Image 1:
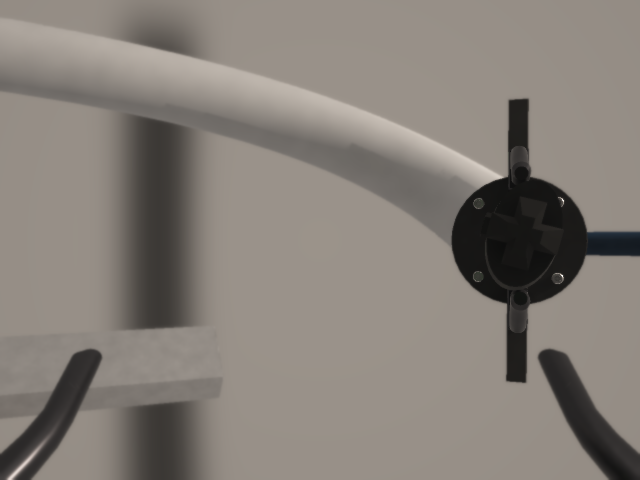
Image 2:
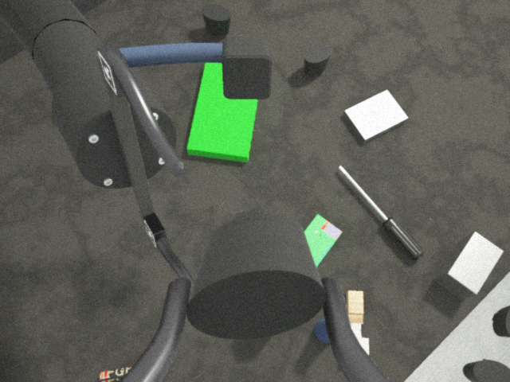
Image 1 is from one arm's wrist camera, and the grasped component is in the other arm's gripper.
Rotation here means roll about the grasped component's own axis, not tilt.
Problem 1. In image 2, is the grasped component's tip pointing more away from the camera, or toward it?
Away
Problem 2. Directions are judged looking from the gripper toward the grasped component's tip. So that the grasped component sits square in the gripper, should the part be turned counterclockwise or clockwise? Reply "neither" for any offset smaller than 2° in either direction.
Clockwise
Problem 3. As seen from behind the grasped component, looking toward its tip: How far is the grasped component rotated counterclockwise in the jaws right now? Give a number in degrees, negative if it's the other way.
15
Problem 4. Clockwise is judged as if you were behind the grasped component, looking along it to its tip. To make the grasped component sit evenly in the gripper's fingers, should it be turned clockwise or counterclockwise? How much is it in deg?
Clockwise, 15°
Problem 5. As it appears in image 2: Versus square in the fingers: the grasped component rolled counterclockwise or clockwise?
Counterclockwise
